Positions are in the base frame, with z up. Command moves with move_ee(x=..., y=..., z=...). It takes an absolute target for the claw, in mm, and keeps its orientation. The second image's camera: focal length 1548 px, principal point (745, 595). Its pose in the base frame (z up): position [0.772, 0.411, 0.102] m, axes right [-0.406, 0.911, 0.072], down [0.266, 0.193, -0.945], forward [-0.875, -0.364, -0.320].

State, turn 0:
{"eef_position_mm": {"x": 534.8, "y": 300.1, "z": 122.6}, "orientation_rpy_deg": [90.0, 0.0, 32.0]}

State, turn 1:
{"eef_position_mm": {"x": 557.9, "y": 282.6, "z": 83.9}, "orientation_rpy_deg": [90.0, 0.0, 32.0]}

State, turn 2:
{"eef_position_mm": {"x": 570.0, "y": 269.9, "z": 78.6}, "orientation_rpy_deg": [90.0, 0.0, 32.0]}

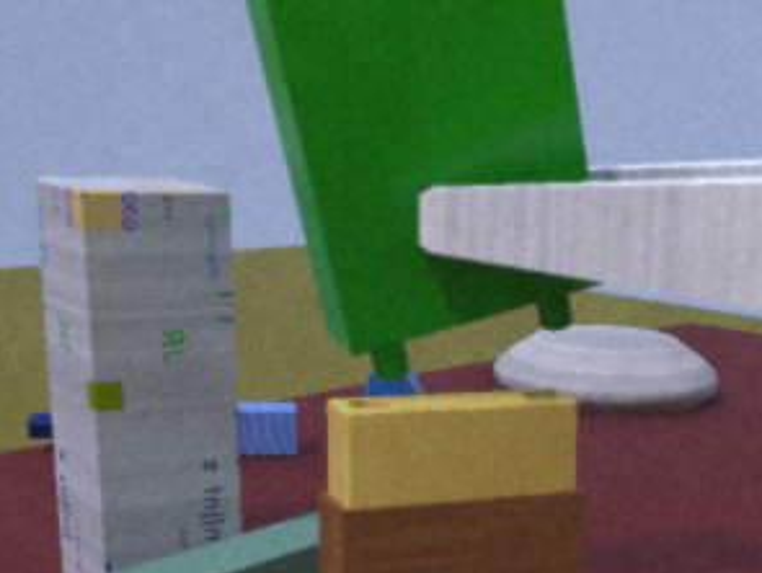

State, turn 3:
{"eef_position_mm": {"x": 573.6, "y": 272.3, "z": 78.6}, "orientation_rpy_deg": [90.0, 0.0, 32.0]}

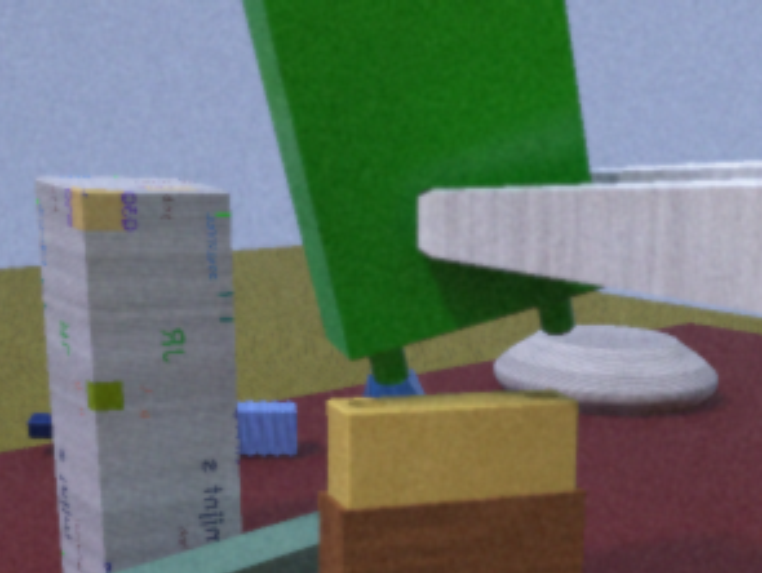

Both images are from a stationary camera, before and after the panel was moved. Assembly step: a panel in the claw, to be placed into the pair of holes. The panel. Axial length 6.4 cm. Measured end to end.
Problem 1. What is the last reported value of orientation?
[90.0, 0.0, 32.0]

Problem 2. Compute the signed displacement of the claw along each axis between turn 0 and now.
{"x": 38.8, "y": -27.8, "z": -44.0}
